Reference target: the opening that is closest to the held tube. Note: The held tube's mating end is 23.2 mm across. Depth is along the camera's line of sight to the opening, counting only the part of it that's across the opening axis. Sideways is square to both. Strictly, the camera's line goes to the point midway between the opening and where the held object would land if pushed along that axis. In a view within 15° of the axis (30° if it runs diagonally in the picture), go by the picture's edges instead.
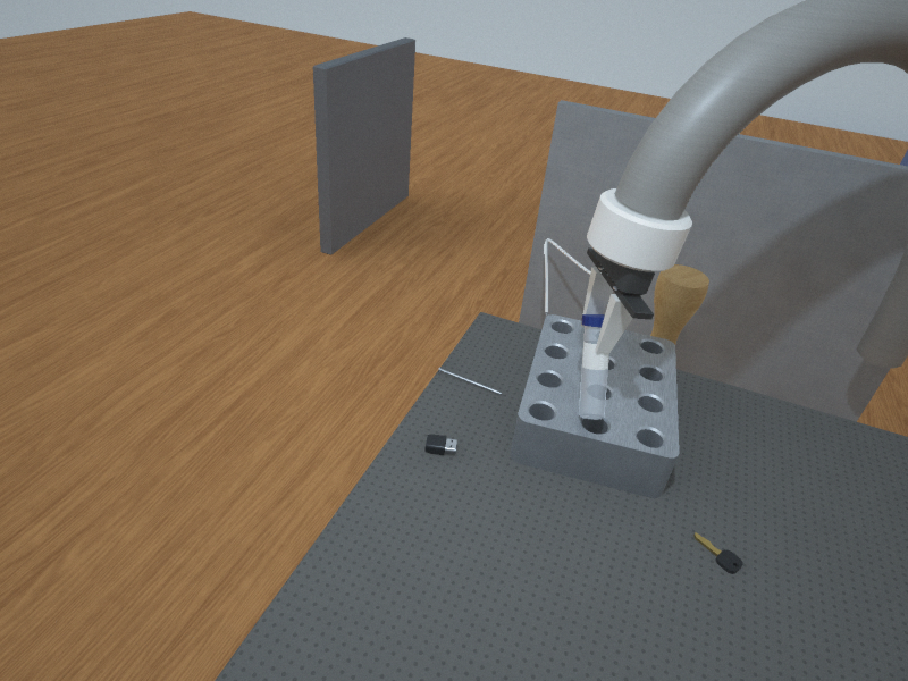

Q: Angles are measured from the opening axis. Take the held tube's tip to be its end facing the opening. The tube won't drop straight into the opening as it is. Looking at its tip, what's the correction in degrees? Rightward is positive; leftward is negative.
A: -12°
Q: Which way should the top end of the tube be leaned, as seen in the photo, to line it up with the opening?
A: Right
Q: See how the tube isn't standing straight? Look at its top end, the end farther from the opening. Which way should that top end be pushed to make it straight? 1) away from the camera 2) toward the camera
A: 2
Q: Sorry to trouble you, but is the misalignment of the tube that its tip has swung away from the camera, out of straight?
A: No
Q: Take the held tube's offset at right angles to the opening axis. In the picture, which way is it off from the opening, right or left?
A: left
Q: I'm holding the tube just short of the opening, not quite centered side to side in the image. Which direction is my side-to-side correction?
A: Rightward.
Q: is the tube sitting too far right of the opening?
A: no
